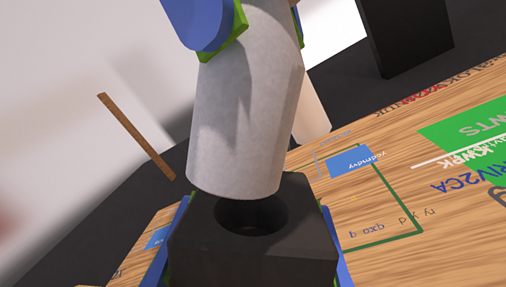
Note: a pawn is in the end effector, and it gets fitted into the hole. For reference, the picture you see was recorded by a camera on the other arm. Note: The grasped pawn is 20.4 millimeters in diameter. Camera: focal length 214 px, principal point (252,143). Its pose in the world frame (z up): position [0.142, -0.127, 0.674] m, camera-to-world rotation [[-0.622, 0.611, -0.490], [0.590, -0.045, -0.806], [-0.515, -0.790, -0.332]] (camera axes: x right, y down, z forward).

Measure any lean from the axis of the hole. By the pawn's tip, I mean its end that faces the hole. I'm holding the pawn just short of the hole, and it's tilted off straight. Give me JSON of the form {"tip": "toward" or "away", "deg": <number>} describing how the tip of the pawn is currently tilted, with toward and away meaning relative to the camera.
{"tip": "toward", "deg": 6}

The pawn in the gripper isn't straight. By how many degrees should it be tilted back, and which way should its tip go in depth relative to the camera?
6°, tip away from the camera

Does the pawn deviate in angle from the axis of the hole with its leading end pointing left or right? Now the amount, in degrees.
8° left

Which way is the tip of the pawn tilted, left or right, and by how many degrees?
Left, 8 degrees

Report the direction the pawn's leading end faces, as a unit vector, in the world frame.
[0.60, -0.32, -0.73]

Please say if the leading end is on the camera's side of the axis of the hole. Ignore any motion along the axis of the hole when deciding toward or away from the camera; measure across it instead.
yes

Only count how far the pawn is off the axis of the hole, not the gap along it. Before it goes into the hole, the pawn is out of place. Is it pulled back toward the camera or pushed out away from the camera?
Pulled back

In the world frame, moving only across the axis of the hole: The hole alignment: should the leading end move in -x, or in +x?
-x

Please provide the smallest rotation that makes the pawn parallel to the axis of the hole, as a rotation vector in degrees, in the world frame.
[2, 9, -3]

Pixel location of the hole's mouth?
(251,209)

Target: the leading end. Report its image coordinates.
(233,178)

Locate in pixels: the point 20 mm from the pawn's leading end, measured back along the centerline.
(249,86)

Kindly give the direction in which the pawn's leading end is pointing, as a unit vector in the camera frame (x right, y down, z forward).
[-0.18, 0.96, 0.21]

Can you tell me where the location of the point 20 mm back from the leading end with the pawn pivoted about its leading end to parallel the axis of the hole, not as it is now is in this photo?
(235,84)

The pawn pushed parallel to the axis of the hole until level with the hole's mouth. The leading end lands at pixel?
(232,226)

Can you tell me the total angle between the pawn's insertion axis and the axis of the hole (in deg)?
10
